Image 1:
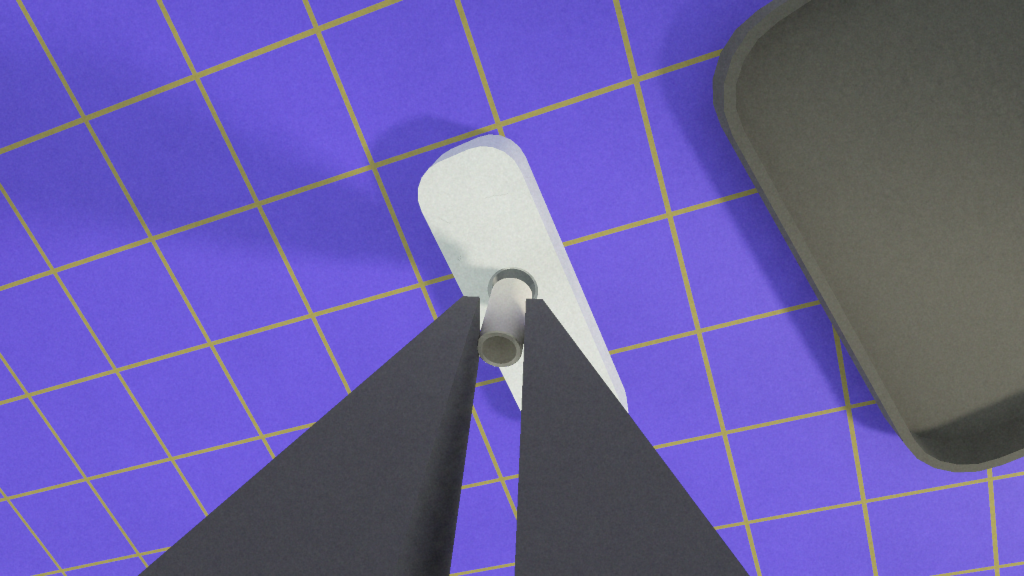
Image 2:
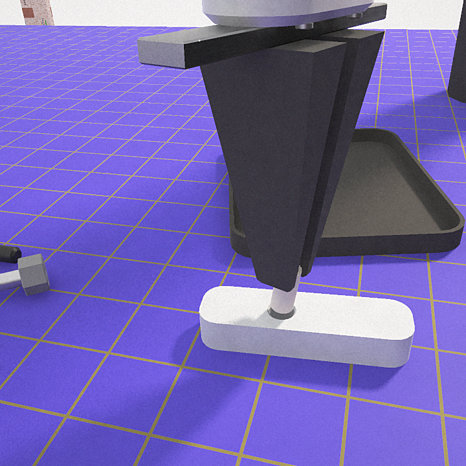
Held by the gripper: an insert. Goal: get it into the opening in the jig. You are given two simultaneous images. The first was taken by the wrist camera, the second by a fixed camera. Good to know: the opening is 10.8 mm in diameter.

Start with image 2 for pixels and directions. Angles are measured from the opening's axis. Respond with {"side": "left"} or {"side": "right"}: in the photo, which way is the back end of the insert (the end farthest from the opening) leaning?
{"side": "right"}

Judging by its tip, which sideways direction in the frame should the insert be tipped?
Right

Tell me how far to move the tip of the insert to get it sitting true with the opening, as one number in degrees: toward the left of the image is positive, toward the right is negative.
-8°

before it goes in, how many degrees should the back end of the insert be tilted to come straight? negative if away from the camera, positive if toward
-7°

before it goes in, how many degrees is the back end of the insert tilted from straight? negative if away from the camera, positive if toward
+7°

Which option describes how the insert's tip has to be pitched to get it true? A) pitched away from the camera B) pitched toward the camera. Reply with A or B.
B
